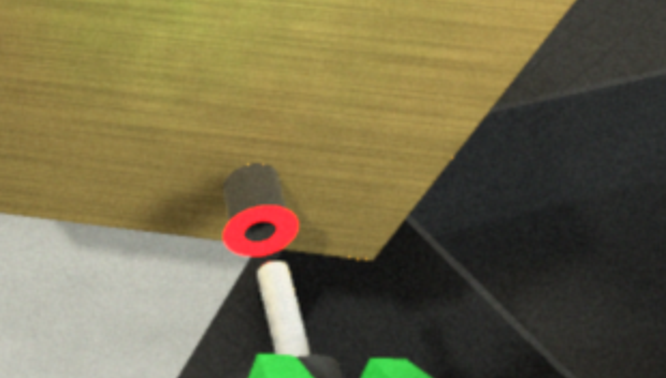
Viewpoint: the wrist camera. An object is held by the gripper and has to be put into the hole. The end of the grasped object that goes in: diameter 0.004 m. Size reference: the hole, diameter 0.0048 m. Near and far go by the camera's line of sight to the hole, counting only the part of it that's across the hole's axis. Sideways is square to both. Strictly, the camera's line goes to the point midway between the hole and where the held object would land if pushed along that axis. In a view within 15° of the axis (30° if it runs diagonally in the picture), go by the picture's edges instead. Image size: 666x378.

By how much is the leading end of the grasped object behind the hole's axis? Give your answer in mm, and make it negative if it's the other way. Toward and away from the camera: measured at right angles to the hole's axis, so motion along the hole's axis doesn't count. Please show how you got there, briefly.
Tip at (271, 267), hole at (260, 231)
Gap along the axis ≈ 8.9 mm
Pushed straight in, it lands at (263, 225)
Its miss has a component of 5.5 px toward the viewer
Scale that way ≈ 4.59 px/mm
Offset = 5.5 / 4.59 = 1.2 mm
So: -1.2

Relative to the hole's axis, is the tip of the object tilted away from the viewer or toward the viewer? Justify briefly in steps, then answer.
Tip at (271, 267)
10 mm back along its center line: (285, 324)
If it were straight, that would be at (281, 318)
The difference has a component of 7.1 px away from the viewer
At about 4.46 px/mm, that's 7.1 / 4.46 = 1.6 mm
Its back end leans asin(1.6 / 10) = 9° that way, so its tip points toward the viewer
So: Toward

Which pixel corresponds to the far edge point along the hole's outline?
(262, 242)

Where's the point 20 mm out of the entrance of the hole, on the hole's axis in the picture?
(278, 330)

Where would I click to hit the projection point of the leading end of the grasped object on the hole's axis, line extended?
(268, 273)
